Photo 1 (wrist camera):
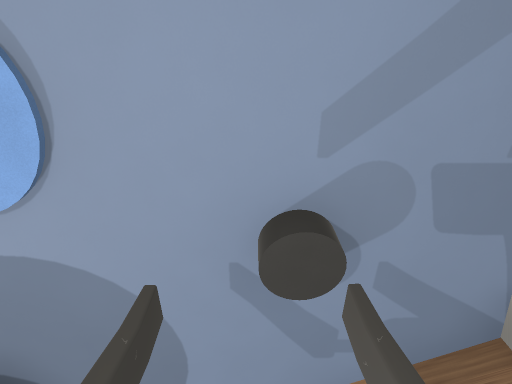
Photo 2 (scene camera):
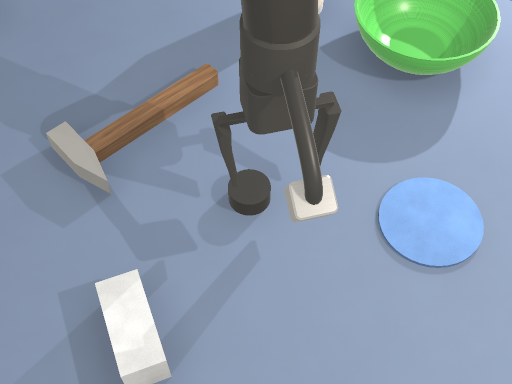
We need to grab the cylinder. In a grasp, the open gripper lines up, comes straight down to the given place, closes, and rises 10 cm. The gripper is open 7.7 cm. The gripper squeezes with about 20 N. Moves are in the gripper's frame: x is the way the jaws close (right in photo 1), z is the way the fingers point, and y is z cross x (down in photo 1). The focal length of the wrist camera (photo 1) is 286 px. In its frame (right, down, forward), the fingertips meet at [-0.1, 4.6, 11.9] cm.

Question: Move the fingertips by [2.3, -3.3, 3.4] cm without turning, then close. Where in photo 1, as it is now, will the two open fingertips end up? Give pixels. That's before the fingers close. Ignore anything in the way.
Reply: [218, 194] and [381, 193]

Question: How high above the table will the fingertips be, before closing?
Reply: 0.9 cm

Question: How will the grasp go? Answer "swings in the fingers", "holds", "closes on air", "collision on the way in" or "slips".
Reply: closes on air
